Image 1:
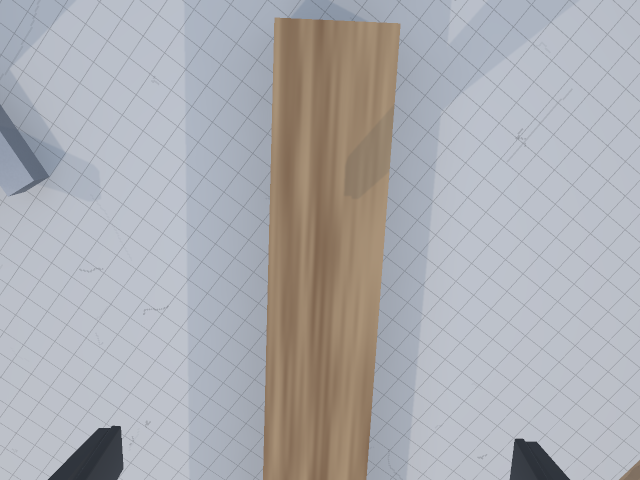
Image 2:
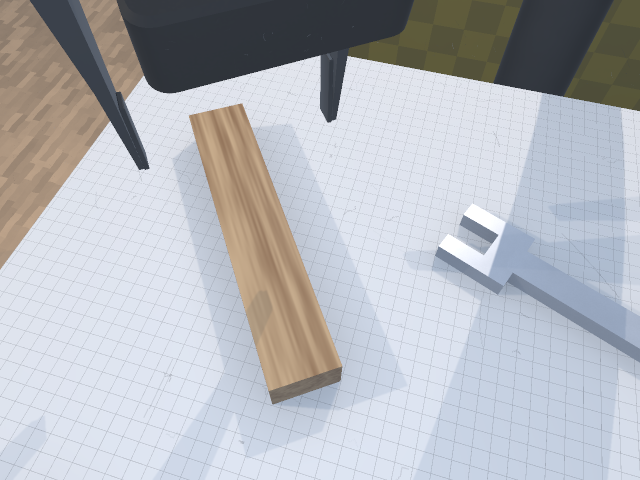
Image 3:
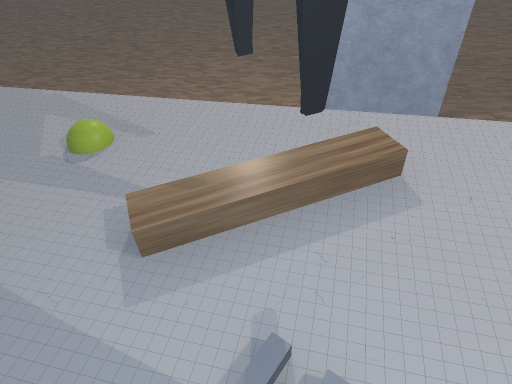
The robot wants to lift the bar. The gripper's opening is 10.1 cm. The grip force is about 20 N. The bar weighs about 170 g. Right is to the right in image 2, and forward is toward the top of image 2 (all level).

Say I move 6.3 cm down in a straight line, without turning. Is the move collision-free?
Yes.
